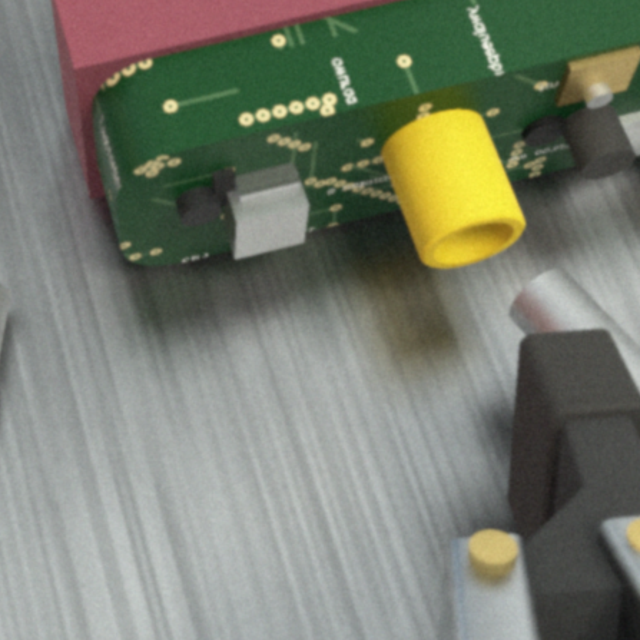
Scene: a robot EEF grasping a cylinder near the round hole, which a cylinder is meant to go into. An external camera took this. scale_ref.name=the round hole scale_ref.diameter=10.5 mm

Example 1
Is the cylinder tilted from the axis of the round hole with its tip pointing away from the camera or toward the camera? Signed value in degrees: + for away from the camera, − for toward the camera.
5

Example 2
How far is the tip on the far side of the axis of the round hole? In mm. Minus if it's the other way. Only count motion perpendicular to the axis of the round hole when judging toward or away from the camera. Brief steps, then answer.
Tip at (538, 294), round hole at (473, 243)
Gap along the axis ≈ 8.2 mm
Pushed straight in, it lands at (514, 236)
Its miss has a component of 7.6 px away from the camera
Scale that way ≈ 2.94 px/mm
Offset = 7.6 / 2.94 = 2.6 mm
=> 2.6

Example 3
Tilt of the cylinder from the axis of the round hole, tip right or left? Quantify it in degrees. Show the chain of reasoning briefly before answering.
Tip at (538, 294)
10 mm back along its center line: (592, 352)
If it were straight, that would be at (568, 368)
The difference has a component of 28.2 px right
At about 8.53 px/mm, that's 28.2 / 8.53 = 3.3 mm
Its back end leans asin(3.3 / 10) = 19° that way, so its tip points left
=> Left, 19 deg

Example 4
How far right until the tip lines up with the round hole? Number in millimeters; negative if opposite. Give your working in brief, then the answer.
Tip at (538, 294), round hole at (473, 243)
Gap along the axis ≈ 8.2 mm
Pushed straight in, it lands at (514, 236)
Its miss has a component of 40.4 px right
Scale that way ≈ 8.13 px/mm
Offset = 40.4 / 8.13 = 5.0 mm
=> -5.0
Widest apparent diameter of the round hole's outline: 85 px
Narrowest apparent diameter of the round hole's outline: 31 px
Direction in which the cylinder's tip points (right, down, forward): [-0.50, -0.64, 0.59]
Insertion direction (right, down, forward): [-0.24, -0.84, 0.48]
